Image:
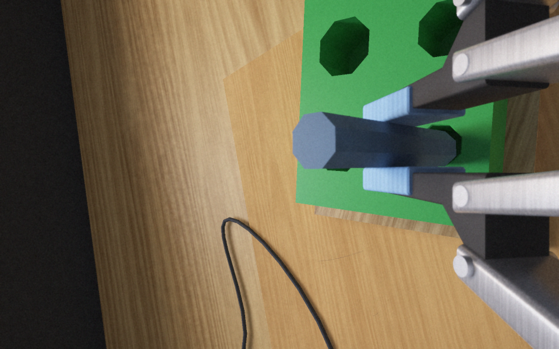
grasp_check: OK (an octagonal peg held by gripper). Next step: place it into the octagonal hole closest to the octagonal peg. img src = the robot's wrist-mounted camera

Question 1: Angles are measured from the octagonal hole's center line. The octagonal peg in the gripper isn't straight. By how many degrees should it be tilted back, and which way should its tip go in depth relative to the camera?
6°, tip away from the camera
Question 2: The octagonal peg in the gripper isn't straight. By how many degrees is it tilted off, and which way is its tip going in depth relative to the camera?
6°, tip toward the camera
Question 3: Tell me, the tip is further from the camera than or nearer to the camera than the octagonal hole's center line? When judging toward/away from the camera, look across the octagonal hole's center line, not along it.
nearer
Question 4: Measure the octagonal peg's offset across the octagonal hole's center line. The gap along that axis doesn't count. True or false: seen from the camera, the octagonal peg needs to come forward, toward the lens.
False
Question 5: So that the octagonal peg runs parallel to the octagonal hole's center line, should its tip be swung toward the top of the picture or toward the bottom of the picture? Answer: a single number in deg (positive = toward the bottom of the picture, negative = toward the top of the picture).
2
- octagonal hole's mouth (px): (439, 144)
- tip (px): (437, 149)
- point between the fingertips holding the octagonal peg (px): (386, 147)
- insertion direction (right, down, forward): [0.63, -0.01, 0.77]
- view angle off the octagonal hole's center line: 15°
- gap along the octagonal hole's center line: 3.3 mm
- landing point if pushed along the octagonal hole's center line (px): (440, 149)
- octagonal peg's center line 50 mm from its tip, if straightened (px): (391, 142)
